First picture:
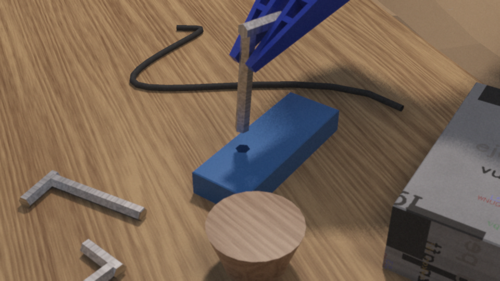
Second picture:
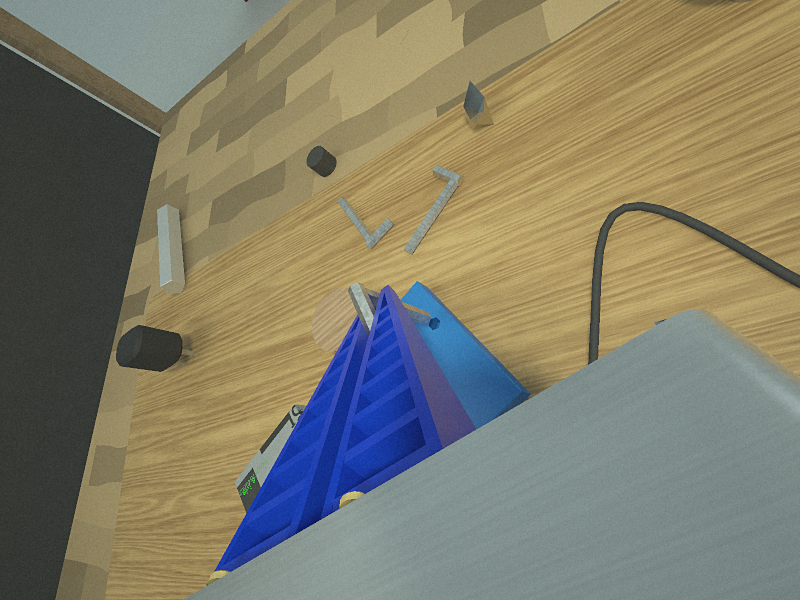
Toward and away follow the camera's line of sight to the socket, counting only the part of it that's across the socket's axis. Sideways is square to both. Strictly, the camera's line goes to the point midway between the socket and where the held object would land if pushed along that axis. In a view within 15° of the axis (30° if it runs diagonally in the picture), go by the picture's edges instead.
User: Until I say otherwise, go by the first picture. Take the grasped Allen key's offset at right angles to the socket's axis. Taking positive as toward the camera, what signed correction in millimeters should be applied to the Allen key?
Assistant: +1.0 mm

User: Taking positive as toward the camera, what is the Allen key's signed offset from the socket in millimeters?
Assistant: -1.0 mm

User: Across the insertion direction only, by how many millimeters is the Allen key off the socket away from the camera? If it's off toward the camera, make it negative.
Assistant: +1.0 mm

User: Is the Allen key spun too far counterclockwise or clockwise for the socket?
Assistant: Clockwise

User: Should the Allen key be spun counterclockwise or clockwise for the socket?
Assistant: Counterclockwise

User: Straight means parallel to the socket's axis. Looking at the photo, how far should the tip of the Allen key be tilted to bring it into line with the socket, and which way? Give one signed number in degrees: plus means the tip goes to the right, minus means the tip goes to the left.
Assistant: 4°
